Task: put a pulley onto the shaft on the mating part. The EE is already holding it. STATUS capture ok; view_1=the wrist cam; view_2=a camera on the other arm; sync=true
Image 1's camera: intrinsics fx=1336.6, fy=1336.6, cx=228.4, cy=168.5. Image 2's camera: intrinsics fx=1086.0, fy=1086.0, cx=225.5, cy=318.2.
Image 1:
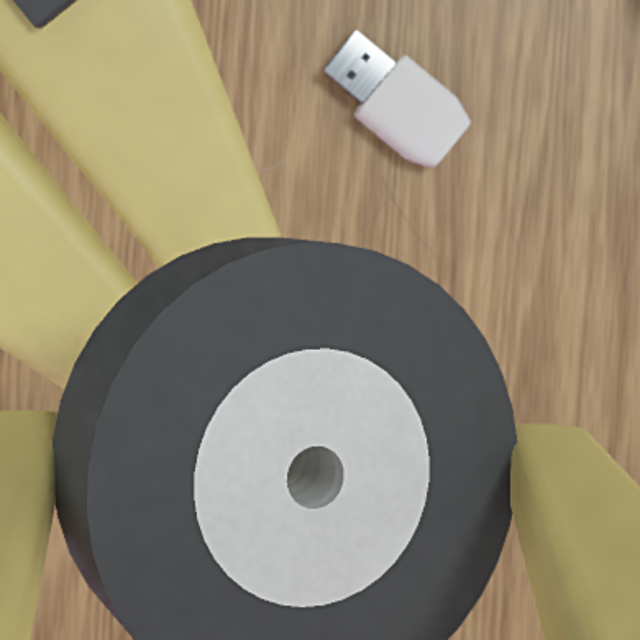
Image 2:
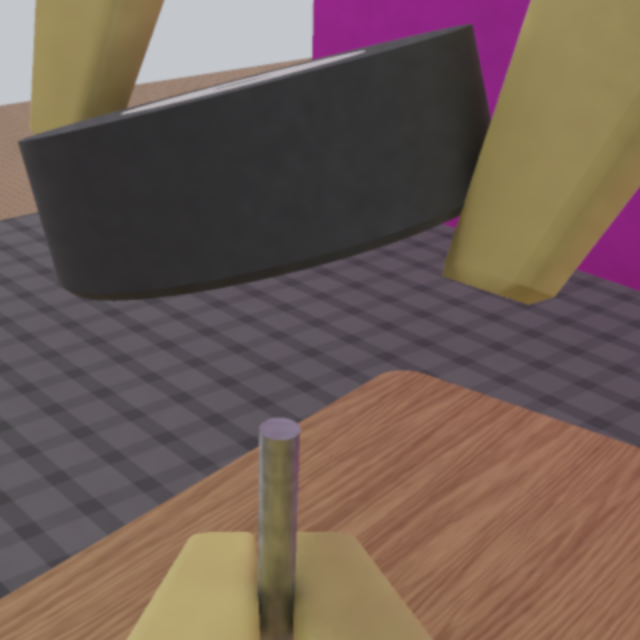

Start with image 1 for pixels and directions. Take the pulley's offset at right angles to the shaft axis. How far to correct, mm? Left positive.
1.4 mm
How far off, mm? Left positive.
-1.4 mm
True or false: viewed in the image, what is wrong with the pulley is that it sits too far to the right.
True
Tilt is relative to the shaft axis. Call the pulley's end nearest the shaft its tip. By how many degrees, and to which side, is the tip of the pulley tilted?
19° to the left
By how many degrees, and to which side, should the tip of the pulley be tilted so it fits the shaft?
19° to the right
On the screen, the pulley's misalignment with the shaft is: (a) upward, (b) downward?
(b) downward
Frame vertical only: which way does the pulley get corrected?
Toward the top
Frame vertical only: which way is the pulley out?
Toward the bottom
